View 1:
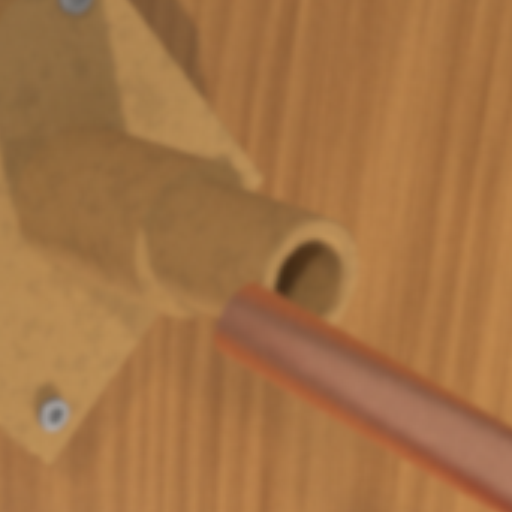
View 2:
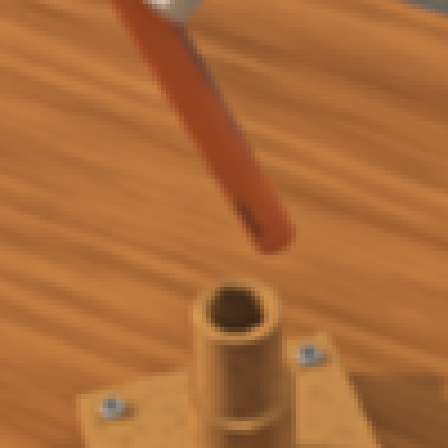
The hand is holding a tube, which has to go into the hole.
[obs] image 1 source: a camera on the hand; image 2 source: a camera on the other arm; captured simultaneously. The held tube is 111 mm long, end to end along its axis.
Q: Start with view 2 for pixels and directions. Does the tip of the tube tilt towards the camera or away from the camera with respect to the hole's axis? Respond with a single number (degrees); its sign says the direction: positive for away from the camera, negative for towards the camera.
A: 6

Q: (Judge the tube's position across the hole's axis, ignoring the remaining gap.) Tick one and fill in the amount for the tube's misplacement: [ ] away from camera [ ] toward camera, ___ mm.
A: Away from camera, 11.9 mm

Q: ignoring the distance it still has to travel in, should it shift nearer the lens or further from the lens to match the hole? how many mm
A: nearer the lens, 11.9 mm

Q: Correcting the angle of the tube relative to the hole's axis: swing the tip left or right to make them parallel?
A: left

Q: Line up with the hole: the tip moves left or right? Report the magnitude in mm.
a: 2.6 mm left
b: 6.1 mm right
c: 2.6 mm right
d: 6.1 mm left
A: d
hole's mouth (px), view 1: [311, 283]
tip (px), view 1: [239, 317]
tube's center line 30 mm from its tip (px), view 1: [488, 460]
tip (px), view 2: [273, 235]
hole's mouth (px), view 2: [238, 308]
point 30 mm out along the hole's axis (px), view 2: [233, 177]
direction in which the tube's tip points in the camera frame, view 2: [0.31, 0.57, 0.76]
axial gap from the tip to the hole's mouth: 4.3 mm
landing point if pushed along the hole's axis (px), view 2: [273, 253]
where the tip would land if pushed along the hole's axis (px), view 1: [213, 306]

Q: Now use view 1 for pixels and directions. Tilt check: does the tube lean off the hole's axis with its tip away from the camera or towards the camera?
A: towards

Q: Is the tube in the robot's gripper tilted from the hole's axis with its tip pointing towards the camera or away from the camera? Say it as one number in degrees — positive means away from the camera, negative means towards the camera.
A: -18

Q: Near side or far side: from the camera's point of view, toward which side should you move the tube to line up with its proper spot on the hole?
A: Far side

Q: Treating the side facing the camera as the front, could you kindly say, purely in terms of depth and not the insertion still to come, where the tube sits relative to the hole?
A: In front of it
